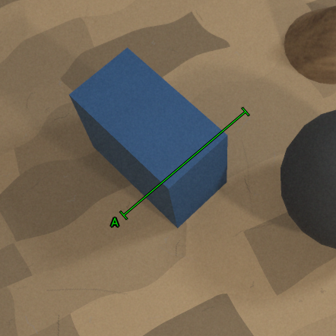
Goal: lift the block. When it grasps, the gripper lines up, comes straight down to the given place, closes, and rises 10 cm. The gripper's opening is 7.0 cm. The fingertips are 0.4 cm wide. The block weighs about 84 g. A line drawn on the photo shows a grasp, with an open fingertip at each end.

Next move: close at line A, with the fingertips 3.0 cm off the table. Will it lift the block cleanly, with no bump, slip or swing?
Yes
